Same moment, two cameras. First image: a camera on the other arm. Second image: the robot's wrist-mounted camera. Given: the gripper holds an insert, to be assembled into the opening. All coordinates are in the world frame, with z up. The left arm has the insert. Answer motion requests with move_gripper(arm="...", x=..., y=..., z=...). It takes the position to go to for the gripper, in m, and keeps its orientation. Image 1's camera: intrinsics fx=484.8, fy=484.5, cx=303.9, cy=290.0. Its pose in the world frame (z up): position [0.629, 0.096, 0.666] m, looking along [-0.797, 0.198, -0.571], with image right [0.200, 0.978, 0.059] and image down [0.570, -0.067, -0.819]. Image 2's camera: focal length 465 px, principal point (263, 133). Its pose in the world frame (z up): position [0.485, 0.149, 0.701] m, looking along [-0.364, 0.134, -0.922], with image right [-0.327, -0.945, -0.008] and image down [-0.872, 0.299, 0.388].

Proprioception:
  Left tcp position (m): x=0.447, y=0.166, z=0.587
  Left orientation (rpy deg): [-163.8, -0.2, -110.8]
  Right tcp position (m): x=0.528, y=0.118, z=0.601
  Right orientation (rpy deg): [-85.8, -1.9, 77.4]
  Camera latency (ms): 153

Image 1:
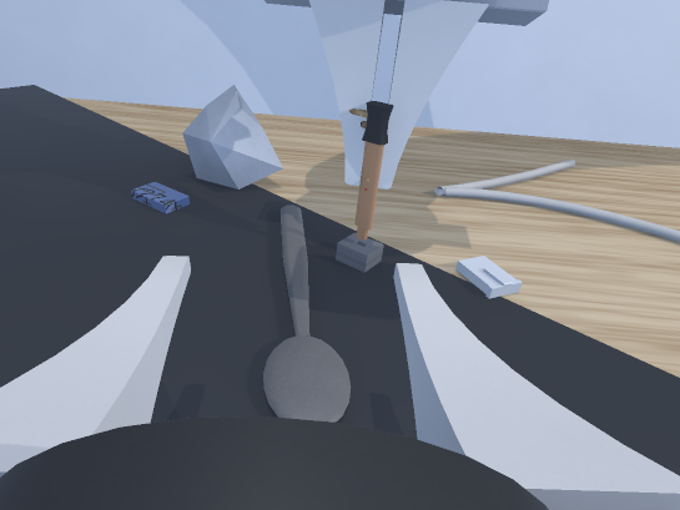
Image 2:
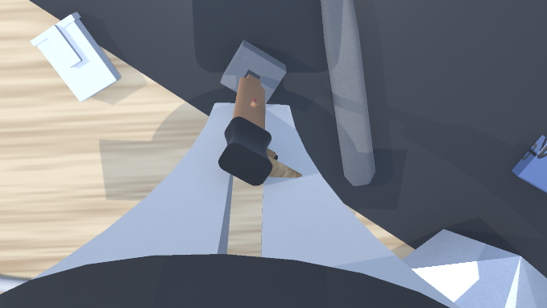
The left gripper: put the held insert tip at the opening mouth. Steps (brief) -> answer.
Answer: Now at x=0.447, y=0.166, z=0.587
Move by x=0.000, y=0.000, z=-0.003
x: 0.447 + 0.000 = 0.447
y: 0.166 + 0.000 = 0.166
z: 0.587 - 0.003 = 0.584
So: move_gripper(arm="left", x=0.447, y=0.166, z=0.584)
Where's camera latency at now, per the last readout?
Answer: 153 ms
